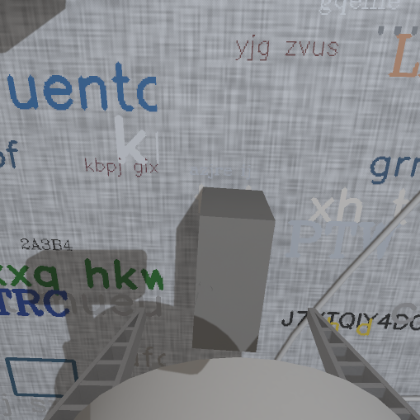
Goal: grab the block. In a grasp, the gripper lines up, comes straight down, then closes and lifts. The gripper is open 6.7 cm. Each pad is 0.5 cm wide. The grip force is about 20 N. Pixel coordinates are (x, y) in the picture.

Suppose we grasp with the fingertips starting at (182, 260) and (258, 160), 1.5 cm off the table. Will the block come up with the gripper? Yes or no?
No
